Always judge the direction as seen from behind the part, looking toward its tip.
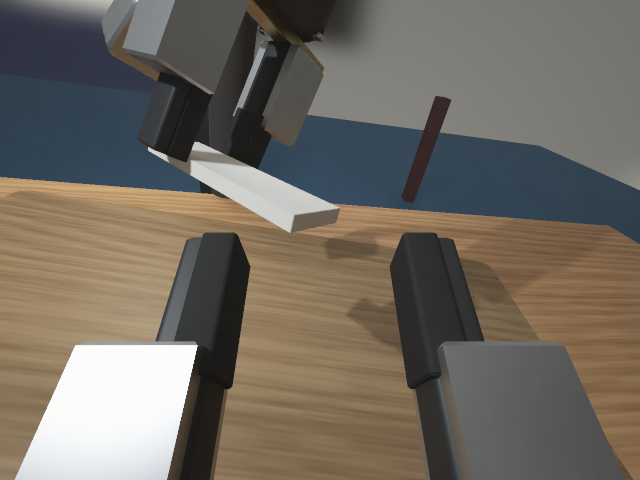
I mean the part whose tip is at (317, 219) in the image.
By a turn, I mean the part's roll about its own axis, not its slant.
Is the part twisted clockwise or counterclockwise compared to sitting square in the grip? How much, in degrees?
17° clockwise
